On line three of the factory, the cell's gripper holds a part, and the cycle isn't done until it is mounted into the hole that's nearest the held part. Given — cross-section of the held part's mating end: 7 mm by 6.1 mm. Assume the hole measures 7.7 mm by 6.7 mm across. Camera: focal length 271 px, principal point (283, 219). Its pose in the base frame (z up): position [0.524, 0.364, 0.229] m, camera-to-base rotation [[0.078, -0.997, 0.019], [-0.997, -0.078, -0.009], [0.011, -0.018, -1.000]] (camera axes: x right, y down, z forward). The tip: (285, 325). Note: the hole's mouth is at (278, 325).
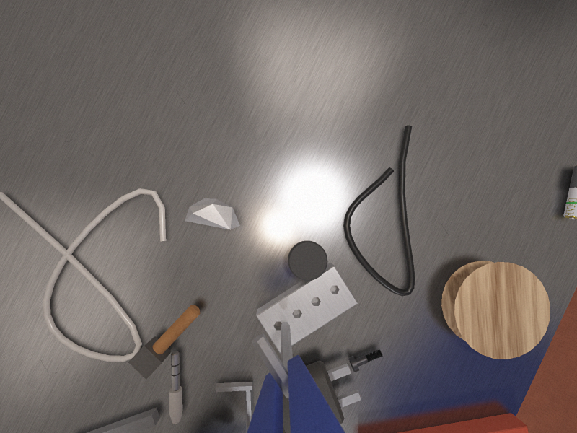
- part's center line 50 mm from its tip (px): (286, 359)
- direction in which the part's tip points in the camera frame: [-0.01, 0.02, 1.00]
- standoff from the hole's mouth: 7.8 mm
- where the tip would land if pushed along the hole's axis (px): (284, 322)
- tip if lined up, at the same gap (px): (278, 329)
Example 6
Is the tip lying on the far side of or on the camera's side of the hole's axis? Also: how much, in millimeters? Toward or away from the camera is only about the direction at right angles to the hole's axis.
camera's side, 2.9 mm
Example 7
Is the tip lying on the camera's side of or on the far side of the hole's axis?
camera's side
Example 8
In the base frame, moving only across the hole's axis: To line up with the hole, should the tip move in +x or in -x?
-x
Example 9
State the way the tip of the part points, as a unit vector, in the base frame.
[0.00, 0.00, -1.00]
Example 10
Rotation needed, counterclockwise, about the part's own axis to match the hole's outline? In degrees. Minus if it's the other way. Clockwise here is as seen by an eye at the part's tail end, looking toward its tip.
0
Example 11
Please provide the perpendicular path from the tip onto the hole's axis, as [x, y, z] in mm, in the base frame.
[-3.3, 4.8, 0.0]
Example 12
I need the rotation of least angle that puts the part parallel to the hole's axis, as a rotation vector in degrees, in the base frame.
[0, 0, 0]
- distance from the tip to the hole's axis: 5.9 mm
